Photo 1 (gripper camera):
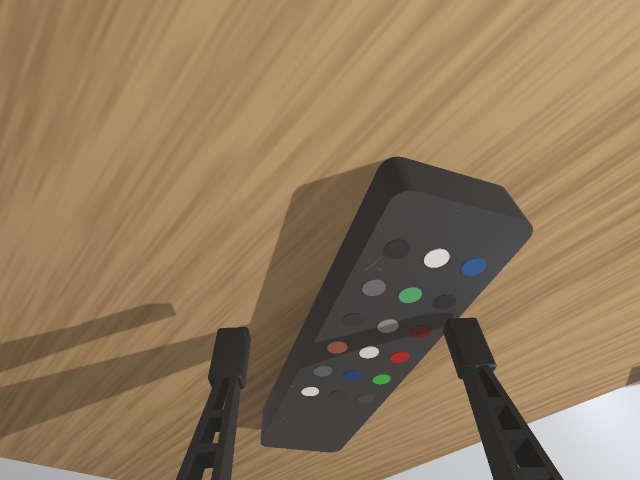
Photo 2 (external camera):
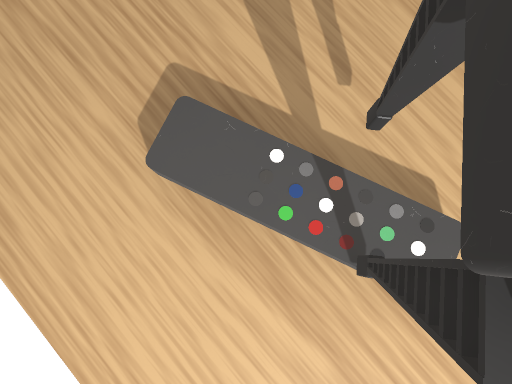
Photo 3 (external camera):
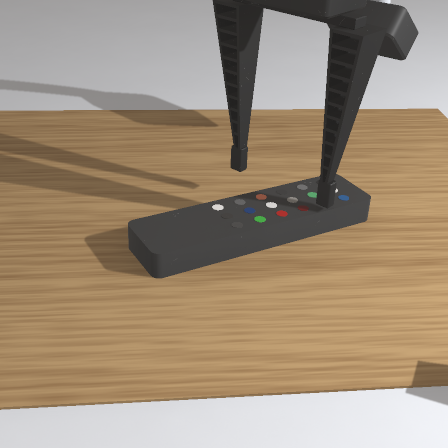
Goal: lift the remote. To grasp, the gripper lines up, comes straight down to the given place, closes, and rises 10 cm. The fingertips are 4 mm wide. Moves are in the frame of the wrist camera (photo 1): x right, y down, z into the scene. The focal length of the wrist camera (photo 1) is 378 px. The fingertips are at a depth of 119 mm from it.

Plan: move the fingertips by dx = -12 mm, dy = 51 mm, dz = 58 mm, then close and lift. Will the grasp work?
Yes.
